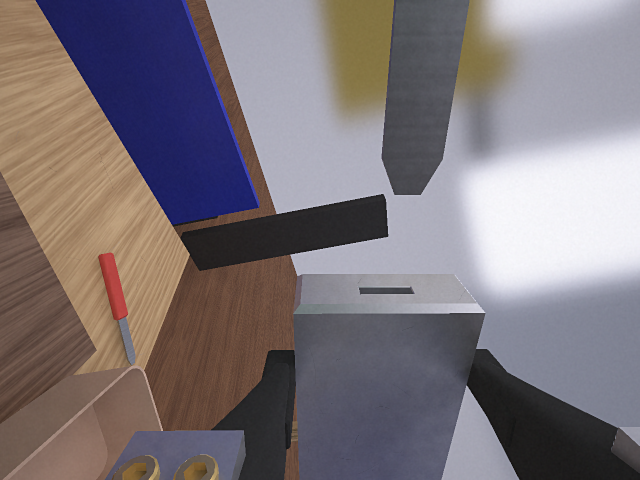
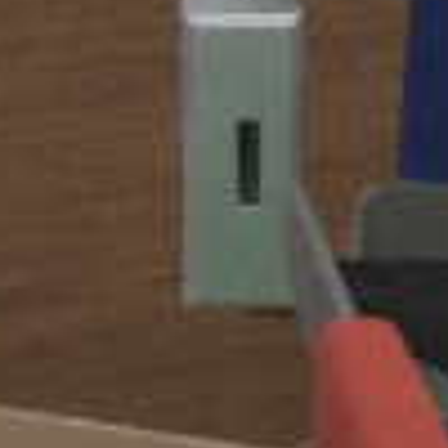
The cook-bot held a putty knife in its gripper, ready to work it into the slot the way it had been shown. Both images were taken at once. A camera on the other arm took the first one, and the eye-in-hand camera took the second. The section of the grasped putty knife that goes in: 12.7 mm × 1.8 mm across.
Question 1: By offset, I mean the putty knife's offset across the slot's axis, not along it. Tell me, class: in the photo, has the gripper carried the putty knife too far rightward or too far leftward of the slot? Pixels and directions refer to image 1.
It has carried it too far rightward.
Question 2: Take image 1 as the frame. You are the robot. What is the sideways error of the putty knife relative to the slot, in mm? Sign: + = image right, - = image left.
+2.6 mm
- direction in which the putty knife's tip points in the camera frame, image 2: [-0.08, -0.30, 0.95]
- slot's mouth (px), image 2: (248, 165)
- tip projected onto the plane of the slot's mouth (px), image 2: (273, 155)
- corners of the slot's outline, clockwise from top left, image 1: (358, 286), (410, 286), (413, 293), (360, 293)
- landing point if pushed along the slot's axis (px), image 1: (394, 298)
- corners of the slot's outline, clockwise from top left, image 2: (238, 121), (260, 121), (259, 209), (237, 209)
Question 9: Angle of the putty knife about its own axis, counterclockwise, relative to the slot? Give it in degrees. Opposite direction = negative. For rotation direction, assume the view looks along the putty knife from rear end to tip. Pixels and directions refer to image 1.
0
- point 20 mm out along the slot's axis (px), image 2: (254, 204)
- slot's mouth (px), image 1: (385, 289)
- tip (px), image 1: (407, 194)
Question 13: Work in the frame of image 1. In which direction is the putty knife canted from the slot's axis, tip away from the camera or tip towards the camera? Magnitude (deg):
3 degrees away
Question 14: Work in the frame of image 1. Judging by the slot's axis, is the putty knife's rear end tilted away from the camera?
no
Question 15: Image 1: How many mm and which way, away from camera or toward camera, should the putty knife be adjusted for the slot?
3.3 mm away from the camera.
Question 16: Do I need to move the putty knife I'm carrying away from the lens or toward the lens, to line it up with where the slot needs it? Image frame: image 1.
I need to move it away from the lens.
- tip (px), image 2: (285, 210)
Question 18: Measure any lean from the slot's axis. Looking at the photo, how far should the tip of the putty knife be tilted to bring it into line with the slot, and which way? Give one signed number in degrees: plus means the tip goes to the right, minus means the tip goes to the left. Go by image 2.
3°
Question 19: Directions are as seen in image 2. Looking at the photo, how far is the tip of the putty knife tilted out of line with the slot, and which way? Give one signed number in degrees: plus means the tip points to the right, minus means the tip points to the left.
-3°
